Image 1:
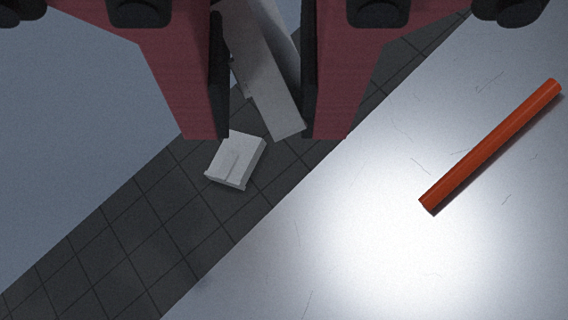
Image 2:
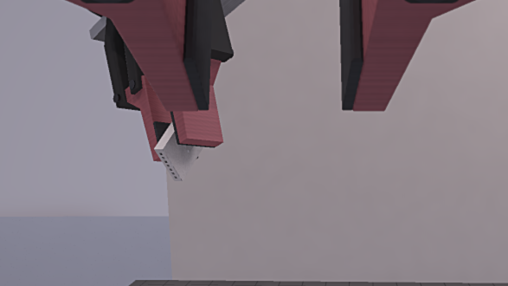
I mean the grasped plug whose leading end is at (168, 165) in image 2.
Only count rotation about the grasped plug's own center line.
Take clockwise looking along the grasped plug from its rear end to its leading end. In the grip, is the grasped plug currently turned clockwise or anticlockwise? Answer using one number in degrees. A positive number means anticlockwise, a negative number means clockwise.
26

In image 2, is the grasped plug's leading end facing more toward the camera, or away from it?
toward

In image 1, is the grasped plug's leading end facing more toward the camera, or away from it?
away
